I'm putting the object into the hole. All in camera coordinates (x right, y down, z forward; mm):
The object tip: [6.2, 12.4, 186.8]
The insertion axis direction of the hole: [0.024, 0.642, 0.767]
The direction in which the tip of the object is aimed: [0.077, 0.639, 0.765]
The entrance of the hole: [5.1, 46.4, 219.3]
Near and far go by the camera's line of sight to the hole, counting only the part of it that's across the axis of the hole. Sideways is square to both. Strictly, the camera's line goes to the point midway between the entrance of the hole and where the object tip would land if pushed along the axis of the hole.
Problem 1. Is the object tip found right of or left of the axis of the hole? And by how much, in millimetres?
right, 2 mm

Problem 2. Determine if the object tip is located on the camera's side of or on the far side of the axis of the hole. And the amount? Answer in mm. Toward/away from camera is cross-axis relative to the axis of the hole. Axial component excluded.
far side, 5 mm

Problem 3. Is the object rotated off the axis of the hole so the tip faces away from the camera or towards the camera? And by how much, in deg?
0°

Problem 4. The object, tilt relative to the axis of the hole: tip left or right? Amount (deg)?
right, 3°
